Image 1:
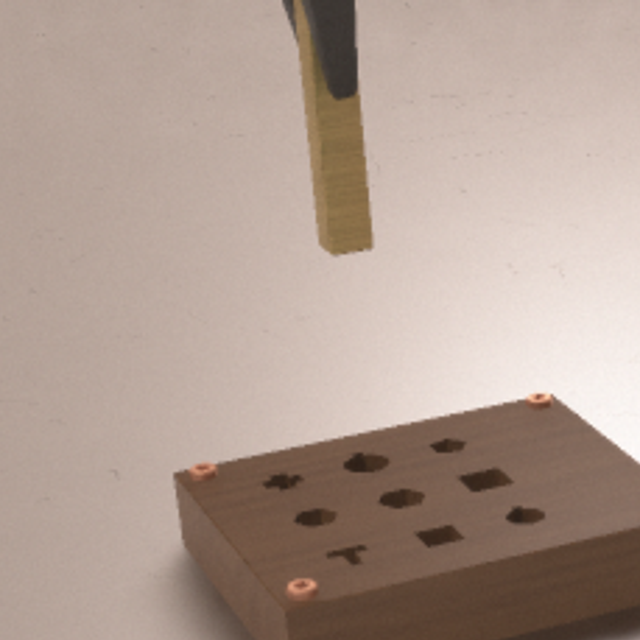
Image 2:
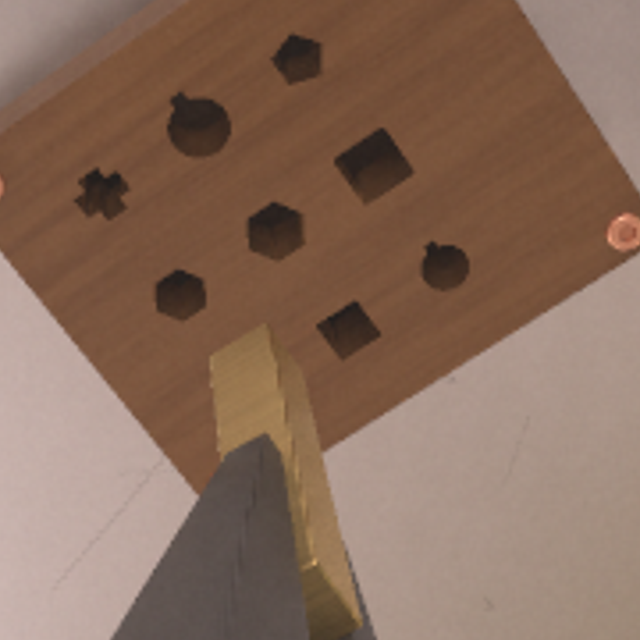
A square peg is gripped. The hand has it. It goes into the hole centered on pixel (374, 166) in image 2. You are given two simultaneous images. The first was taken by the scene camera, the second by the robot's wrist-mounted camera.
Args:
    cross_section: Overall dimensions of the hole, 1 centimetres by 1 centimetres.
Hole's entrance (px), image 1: [485, 480]
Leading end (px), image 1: [346, 246]
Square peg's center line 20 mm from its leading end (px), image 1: [336, 151]
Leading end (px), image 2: [255, 365]
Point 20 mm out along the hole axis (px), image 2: [393, 207]
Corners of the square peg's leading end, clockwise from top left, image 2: [207, 356], [266, 320], [303, 373], [244, 408]
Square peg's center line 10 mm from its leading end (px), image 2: [262, 400]
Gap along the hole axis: 55.4 mm
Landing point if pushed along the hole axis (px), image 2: [230, 221]
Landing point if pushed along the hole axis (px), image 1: [370, 493]
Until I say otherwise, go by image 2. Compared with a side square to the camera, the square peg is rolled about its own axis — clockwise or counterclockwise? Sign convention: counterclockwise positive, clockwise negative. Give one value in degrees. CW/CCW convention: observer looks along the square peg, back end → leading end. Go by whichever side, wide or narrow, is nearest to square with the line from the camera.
+23
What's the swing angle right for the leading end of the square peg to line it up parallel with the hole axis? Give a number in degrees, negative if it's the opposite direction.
0
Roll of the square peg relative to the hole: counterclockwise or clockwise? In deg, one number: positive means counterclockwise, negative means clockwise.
-2
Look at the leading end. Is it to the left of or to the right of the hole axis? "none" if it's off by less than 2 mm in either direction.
Left
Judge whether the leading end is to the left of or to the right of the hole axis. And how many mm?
25.2 mm left
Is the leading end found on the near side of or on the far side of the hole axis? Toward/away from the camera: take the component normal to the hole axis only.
Far side
